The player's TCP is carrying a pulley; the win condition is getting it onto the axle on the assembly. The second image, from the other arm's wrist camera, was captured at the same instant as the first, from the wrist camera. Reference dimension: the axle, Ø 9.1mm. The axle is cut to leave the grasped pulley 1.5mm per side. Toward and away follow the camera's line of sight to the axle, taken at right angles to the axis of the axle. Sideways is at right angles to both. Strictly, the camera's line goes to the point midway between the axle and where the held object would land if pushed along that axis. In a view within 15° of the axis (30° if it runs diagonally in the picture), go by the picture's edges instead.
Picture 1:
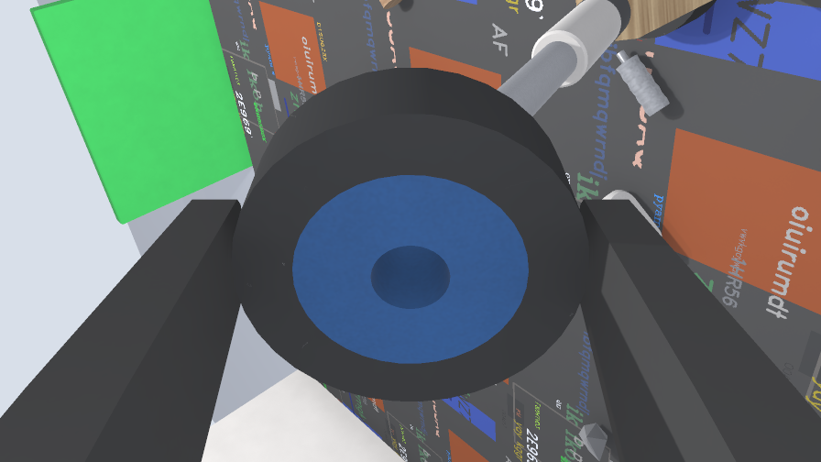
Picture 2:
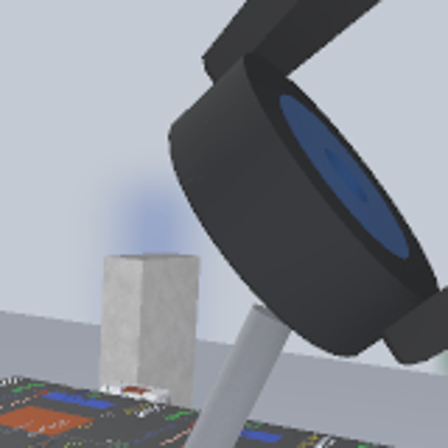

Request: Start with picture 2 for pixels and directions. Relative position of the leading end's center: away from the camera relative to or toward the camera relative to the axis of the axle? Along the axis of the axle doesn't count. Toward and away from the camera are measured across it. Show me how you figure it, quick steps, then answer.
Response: Picture 2: leading end at (269, 237), axle at (273, 314)
Picture 1: leading end at (410, 215), axle at (467, 149)
Let g be the gap along the axis, d the offset away from picture 2's camera, and s the offset to the right in picture 2
s ≈ -7.0 mm
In picture 2 it looks 12.4 mm out along the axis: 0.98 g + 0.19 d = 12.4
In picture 1 it looks 1.1 mm across the axis (down is positive): -0.87 d + 0.5 s = 1.1
Solving: g = 13.7 mm, d = -5.3 mm
Answer: Toward

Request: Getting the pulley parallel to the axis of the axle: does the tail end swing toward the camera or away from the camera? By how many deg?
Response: Away, 12 degrees

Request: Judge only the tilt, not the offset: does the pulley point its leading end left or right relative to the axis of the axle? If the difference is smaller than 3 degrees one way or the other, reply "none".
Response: Left

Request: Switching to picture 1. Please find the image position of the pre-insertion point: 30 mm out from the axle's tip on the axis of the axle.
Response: (385, 230)

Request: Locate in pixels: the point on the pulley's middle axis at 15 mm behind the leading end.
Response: (410, 267)

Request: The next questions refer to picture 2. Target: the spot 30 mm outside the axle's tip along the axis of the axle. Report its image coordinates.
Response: (343, 171)

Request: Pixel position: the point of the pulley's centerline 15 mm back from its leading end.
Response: (334, 186)

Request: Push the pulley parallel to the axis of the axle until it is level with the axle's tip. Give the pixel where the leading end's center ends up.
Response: (238, 303)

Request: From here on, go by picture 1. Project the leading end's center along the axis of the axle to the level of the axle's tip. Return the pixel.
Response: (444, 181)

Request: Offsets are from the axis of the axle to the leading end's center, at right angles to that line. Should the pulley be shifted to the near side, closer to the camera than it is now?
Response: Yes

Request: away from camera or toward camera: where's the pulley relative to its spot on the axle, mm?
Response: away from camera, 8.8 mm

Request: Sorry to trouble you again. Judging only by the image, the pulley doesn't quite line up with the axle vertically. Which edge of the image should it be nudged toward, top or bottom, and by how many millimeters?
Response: Top, 1.1 mm
